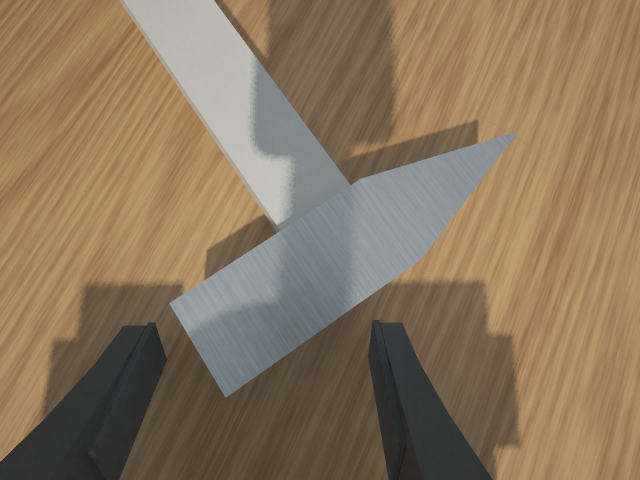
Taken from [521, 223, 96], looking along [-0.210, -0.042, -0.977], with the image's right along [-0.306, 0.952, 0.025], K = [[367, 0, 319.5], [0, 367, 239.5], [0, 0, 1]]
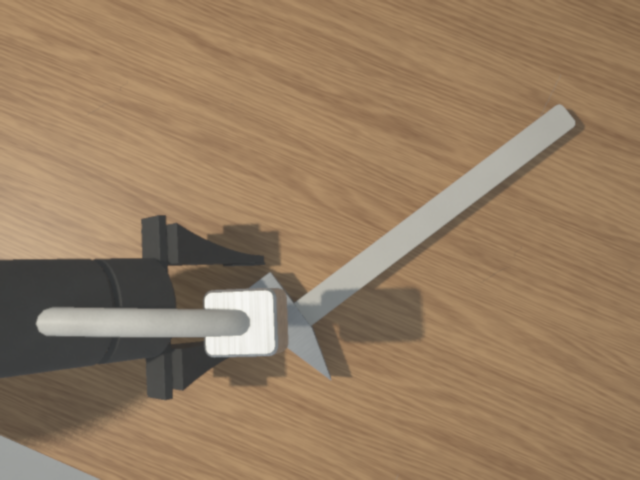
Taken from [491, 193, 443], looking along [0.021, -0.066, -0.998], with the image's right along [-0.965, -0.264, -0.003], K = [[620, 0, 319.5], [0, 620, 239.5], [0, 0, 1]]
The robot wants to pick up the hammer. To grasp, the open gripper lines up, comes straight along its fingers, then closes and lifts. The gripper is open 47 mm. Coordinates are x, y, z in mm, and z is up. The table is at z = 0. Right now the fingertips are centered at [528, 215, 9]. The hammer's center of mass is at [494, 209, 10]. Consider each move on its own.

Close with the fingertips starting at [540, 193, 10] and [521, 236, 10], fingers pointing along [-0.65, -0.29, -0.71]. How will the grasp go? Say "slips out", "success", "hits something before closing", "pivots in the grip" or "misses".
slips out

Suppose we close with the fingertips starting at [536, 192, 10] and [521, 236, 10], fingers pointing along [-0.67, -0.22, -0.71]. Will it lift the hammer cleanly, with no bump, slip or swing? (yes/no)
no

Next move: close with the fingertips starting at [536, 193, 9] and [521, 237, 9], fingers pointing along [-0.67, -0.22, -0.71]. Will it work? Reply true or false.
false

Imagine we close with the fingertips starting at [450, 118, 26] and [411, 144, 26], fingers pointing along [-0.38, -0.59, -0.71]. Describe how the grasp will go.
The fingers miss it, and close on air.

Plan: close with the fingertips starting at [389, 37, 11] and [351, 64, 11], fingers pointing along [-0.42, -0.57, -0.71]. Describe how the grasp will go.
It swings in the fingers, since they grip too far from its center of mass.

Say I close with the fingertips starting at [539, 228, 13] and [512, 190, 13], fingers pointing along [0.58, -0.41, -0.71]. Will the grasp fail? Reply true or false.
false
